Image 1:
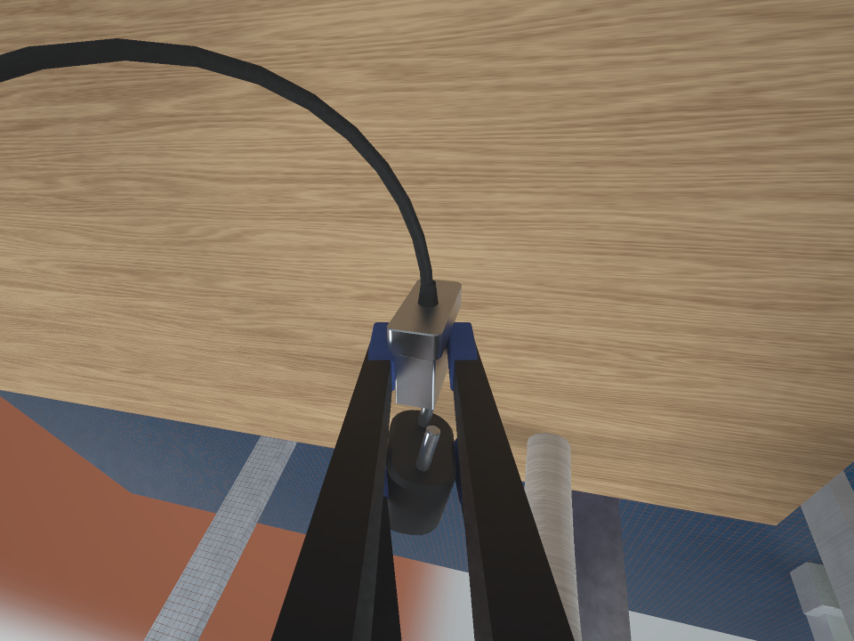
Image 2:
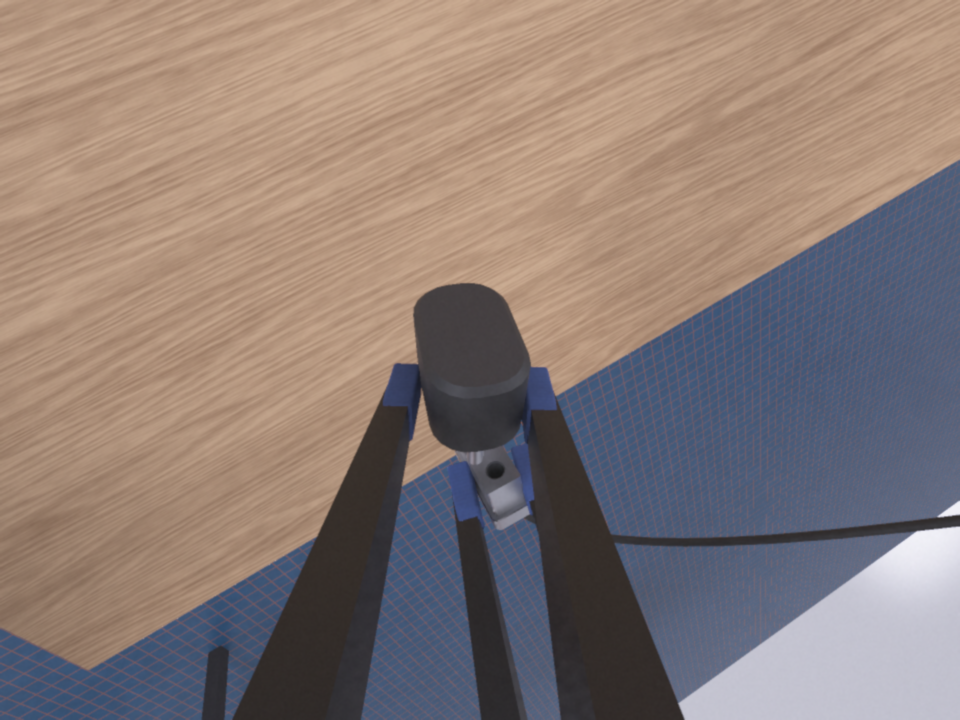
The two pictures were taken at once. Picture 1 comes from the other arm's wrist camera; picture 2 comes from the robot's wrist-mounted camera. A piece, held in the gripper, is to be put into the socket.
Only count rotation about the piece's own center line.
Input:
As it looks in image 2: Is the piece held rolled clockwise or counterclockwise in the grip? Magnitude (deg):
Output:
14° counterclockwise

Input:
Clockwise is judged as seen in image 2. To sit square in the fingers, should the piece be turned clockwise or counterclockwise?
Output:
Clockwise
